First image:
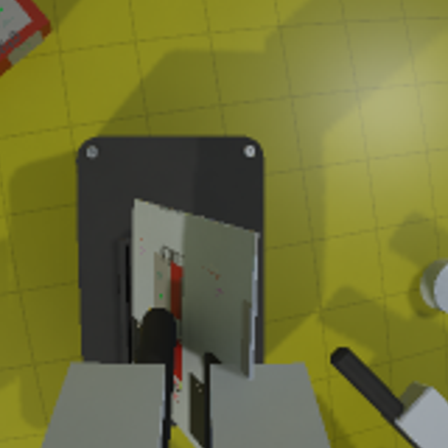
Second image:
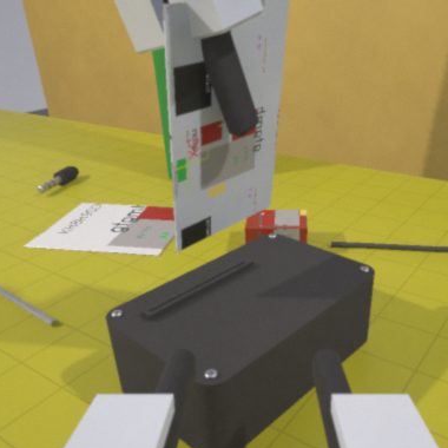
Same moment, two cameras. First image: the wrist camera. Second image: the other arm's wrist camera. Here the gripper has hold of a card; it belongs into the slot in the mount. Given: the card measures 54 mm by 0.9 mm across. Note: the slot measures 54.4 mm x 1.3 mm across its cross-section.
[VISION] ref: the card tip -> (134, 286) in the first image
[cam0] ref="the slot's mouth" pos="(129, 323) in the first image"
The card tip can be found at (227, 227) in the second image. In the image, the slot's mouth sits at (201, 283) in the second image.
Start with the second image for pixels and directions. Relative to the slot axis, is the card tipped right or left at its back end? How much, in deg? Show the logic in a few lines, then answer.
Leading end at (227, 227)
50 mm back along its center line: (229, 110)
If it were straight, that would be at (219, 104)
The difference has a component of 9.4 px right
At about 2.73 px/mm, that's 9.4 / 2.73 = 3.4 mm
Its back end leans asin(3.4 / 50) = 4° that way, so its leading end points left
Final answer: Right, 4 degrees
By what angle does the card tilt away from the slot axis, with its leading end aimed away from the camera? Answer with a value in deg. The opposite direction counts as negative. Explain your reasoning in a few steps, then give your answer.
If it were straight, the card would be seen about 66° from end-on
It's seen about 57° from end-on
Its back end leans 66 - 57 = 9° toward the camera, so its leading end points away from the camera
Final answer: 9
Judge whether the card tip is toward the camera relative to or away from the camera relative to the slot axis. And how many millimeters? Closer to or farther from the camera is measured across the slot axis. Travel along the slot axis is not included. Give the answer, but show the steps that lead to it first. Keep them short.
The second image: leading end at (227, 227), slot at (201, 283)
The first image: leading end at (134, 286), slot at (129, 323)
Let g be the gap along the axis, d the offset away from the second image's camera, and s the offset to the right in the second image
s ≈ 12.7 mm
In the second image it looks 22.9 mm out along the axis: 0.87 g + 0.5 d - 0.02 s = 22.9
In the first image it looks -10.5 mm out along the axis: 0.22 g - 0.81 d - 0.55 s = -10.5
Solving: g = 20.9 mm, d = 10.0 mm
Final answer: Away, 10.0 mm
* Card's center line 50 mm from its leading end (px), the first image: (187, 328)
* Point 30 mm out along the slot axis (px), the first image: (135, 343)
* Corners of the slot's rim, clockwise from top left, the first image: (125, 248), (129, 248), (133, 394), (129, 394)
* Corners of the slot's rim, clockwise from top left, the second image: (150, 309), (243, 261), (245, 262), (152, 310)
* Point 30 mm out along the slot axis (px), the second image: (195, 218)
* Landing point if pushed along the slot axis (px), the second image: (229, 270)
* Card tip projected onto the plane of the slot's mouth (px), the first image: (130, 277)
